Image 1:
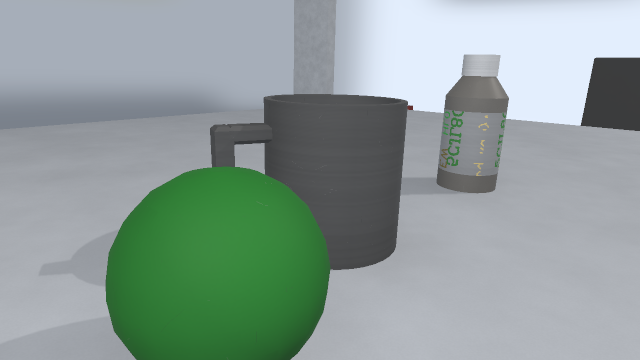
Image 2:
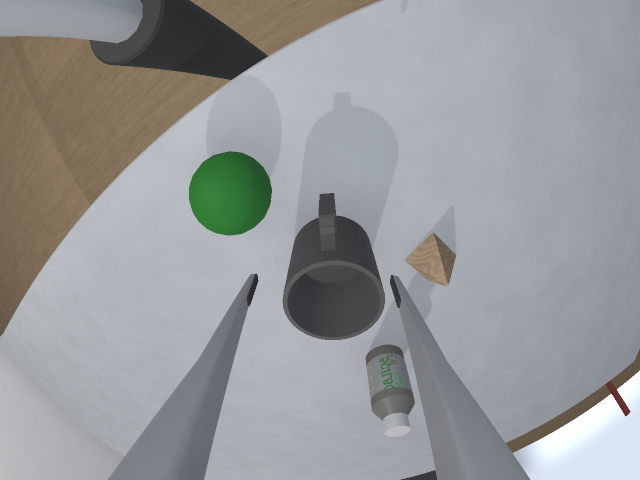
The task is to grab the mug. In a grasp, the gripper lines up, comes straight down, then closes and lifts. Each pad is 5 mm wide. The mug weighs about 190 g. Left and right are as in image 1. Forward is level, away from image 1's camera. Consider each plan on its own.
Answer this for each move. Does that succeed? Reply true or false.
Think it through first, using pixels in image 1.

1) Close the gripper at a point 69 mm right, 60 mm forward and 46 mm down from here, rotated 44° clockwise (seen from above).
Open fingertips: (342, 92) and (377, 88)
Their height above the table: 84 mm
Way in: clear.
Between the pads: nothing. They close 3 mm short of it.
Answer: false

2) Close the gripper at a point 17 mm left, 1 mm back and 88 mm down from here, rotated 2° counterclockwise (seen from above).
Open fingertips: (191, 163) and (205, 198)
Their height above the table: 43 mm
Way in: clear.
Between the pads: nothing. They close 5 mm to the side of it.
Answer: false

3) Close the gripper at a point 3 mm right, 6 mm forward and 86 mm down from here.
Open fingertips: (230, 157) and (251, 189)
Their height above the table: 45 mm
Way in: clear.
The fingers overlap it by 24 mm from their tips.
Width at the pads: 12 mm
Once gripped, the pads press on it head-on.
Weight: about 190 g
Center of mass: (323, 183), 47 mm horizontally from the middle of where it's gripped
The pads can hold that.
Answer: true

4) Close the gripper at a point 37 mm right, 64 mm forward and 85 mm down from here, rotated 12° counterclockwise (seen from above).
Open fingertips: (286, 140) and (338, 158)
Their height above the table: 46 mm
Way in: clear.
The fingers overlap it by 35 mm from their tips.
Width at the pads: 3 mm
Once gripped, the pads press on it head-on.
Weight: about 190 g
Center of mass: (323, 183), 37 mm horizontally from the middle of where it's gripped
The pads can hold that.
Answer: true

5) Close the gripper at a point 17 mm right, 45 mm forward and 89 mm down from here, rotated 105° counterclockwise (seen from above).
Open fingertips: (223, 167) and (319, 155)
Their height above the table: 42 mm
Way in: a finger hits the mug at (321, 94).
Answer: false
